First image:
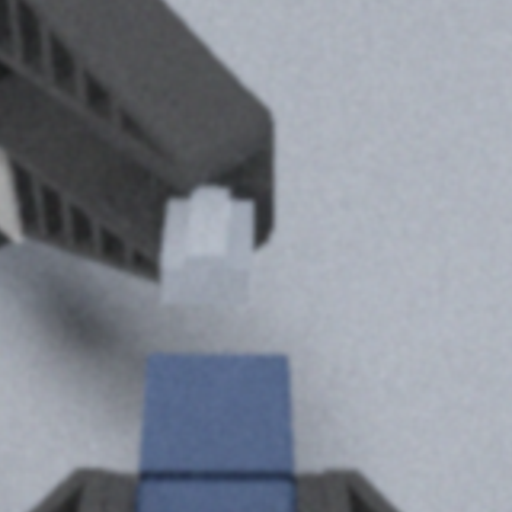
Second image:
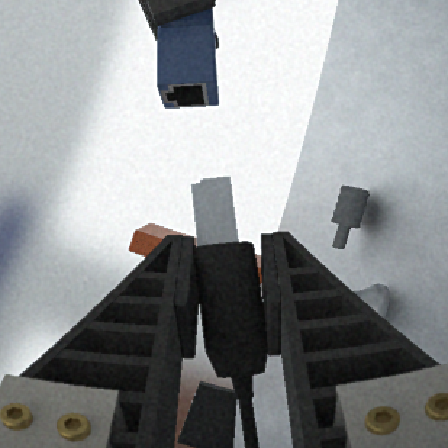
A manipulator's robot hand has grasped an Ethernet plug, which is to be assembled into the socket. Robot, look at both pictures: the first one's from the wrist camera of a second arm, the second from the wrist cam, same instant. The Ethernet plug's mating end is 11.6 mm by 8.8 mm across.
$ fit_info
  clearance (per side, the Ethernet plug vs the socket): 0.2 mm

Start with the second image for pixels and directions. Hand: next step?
Swing the Ethernet plug's rear end 3° left, pivoting on its leading end. Shift the Ethernet plug 5.3 mm left and 2.4 mm farther from the camera. Then slide it straight in.

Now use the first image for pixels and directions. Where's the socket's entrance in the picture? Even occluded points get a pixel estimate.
x=219, y=396

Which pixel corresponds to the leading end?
x=206, y=286

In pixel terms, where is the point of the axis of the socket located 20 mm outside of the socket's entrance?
x=221, y=276

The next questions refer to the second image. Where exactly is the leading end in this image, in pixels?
x=216, y=183

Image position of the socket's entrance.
x=189, y=95

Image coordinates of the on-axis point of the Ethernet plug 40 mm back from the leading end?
x=239, y=356

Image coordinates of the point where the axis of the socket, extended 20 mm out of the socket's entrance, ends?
x=192, y=171

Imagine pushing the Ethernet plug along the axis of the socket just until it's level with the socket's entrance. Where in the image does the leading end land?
x=210, y=90

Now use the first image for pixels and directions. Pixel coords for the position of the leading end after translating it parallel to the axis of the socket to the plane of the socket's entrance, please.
x=202, y=426

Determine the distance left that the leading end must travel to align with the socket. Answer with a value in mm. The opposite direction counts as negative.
-1.9

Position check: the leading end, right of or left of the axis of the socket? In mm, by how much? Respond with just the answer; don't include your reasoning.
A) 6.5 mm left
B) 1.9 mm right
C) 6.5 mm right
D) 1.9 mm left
D
